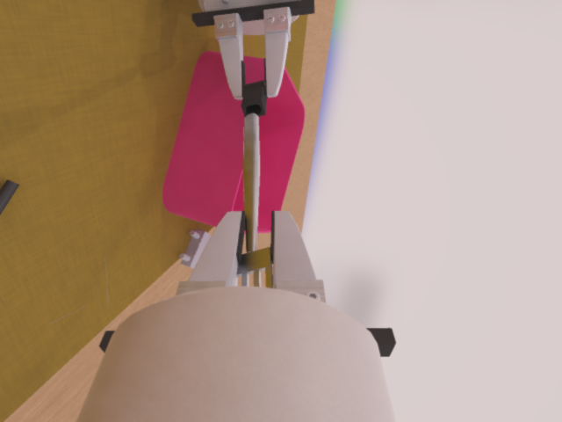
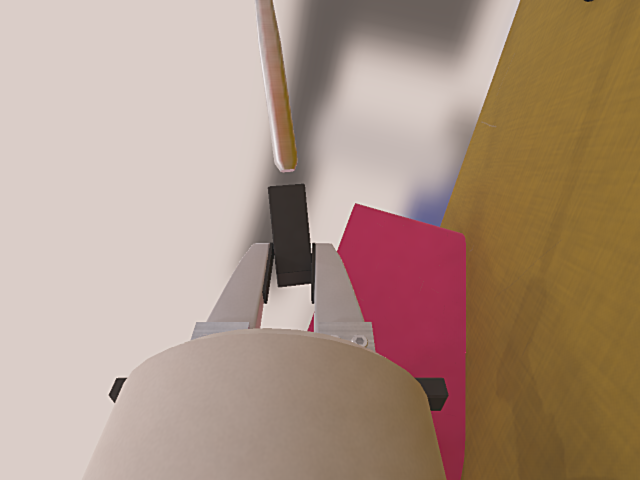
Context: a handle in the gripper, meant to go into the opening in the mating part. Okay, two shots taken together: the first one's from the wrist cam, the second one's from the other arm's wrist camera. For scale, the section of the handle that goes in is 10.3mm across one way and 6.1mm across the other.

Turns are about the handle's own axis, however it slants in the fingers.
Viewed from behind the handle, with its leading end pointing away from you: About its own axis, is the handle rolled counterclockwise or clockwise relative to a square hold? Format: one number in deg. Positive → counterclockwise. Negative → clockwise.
+19

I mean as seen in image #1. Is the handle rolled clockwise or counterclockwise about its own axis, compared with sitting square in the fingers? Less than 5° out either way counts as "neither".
Counterclockwise
